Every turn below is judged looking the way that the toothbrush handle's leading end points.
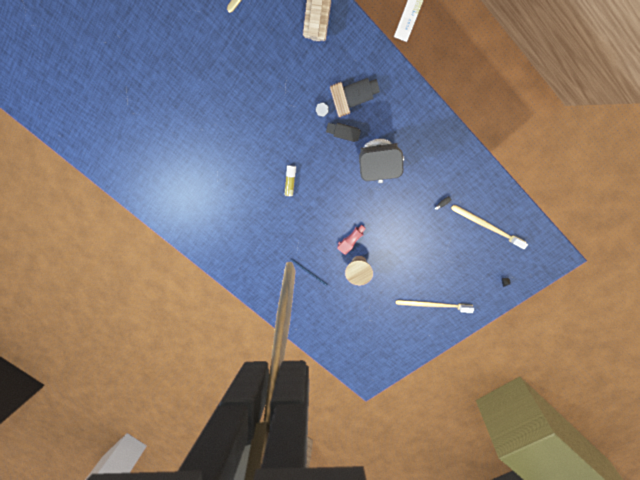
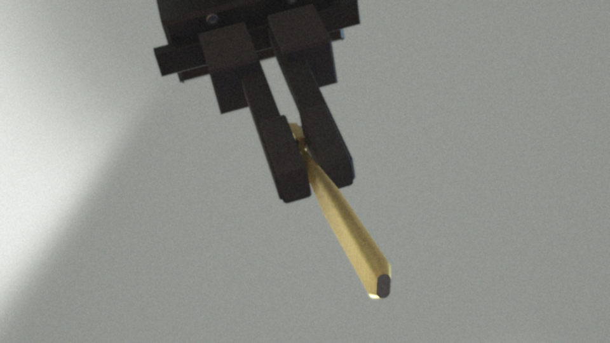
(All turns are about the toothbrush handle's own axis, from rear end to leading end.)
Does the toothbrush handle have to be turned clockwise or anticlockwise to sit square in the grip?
clockwise
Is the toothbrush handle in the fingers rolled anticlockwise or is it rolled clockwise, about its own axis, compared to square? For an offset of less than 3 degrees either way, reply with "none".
anticlockwise
